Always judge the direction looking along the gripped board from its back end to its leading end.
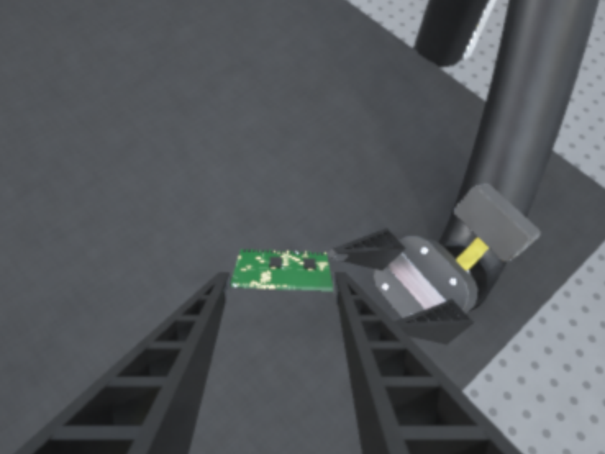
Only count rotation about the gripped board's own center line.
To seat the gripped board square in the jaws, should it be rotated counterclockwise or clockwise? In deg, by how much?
counterclockwise, 2.6 degrees
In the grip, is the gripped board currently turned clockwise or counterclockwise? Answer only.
clockwise
